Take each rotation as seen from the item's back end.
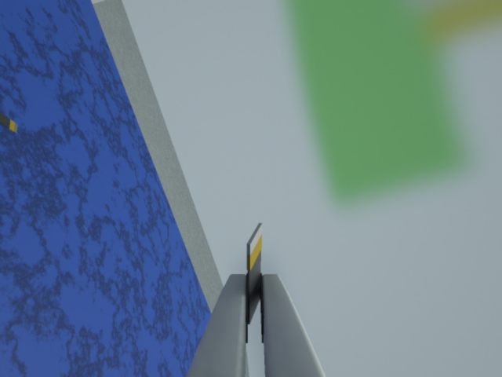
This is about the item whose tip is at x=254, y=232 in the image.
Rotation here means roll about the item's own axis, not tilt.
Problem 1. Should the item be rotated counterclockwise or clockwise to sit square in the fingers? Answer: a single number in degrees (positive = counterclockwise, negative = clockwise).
-18.2
